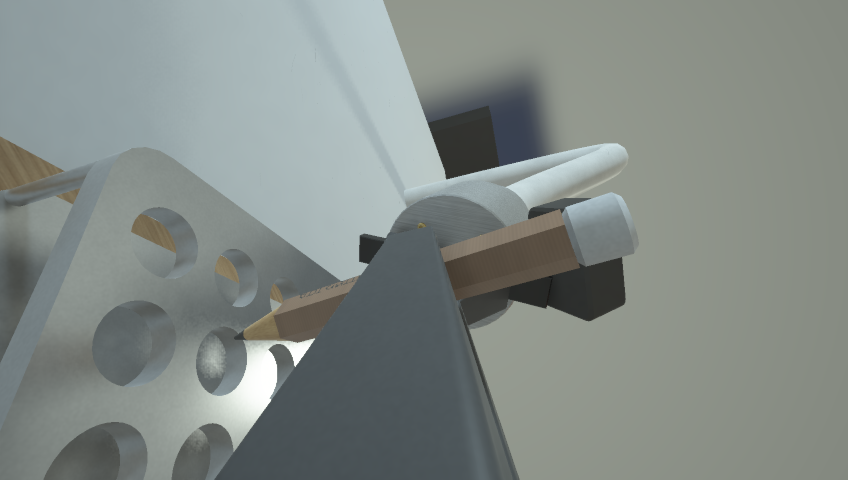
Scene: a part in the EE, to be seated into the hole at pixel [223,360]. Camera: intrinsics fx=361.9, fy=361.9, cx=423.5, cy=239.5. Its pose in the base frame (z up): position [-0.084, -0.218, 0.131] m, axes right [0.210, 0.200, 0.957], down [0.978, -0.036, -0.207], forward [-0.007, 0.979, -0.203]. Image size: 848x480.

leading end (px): (235, 337)
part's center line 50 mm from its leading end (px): (401, 288)
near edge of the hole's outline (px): (196, 365)
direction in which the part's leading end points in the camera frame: [-0.88, 0.30, 0.37]
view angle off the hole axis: 48°
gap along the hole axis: 11.2 mm
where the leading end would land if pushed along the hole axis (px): (199, 344)
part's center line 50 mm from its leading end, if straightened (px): (420, 304)

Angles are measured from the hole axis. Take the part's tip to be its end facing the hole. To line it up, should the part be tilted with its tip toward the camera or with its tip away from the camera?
Tilt it 11° with its tip toward the camera.

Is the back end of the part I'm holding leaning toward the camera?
Yes.

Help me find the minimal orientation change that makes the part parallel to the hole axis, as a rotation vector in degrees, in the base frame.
[-10, 6, 0]

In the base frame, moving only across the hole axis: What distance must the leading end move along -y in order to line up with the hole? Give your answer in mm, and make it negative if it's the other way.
-6.6

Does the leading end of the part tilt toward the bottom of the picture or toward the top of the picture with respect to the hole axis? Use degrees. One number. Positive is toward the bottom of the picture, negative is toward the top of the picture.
4

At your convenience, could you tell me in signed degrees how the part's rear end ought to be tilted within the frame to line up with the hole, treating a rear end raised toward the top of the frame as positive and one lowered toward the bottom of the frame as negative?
-4°

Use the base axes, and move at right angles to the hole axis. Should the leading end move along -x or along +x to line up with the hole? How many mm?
+x, 6.7 mm

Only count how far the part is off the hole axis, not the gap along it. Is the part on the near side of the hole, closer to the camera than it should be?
Yes

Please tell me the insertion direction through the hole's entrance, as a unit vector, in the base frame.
[0.00, 0.00, -1.00]
